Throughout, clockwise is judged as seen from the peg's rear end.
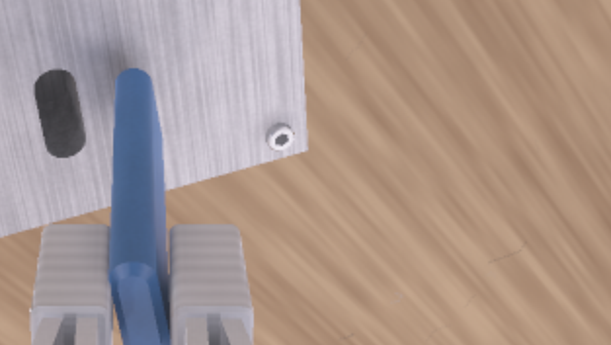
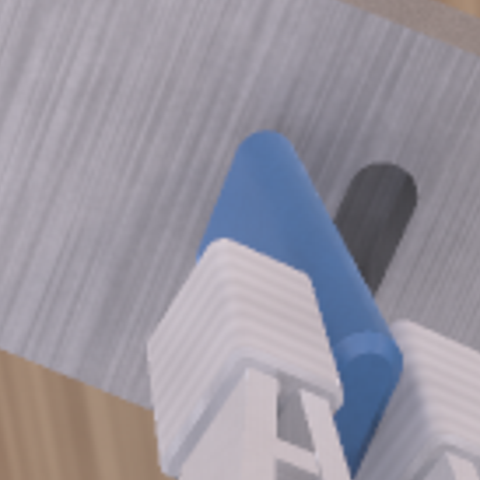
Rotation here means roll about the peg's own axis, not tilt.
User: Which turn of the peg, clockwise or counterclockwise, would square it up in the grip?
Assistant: Clockwise
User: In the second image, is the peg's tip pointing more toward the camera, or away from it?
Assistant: Away
